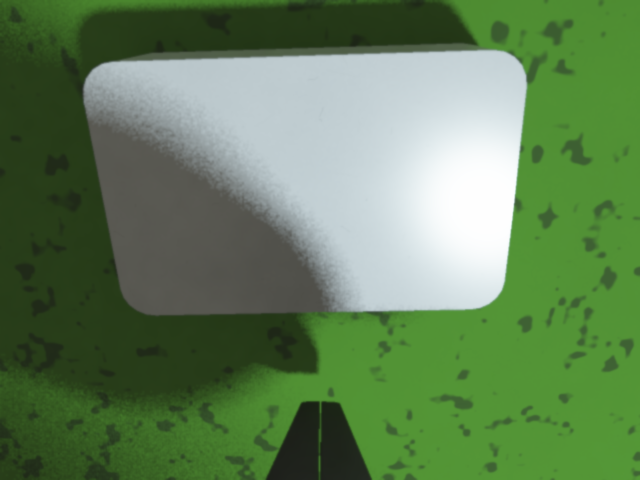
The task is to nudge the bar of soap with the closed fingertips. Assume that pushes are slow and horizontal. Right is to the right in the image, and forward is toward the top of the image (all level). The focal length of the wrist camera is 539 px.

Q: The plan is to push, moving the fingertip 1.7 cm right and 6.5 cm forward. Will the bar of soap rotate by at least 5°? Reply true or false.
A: true

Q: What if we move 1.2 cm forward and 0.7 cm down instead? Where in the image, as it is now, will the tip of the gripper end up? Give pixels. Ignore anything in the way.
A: (320, 359)
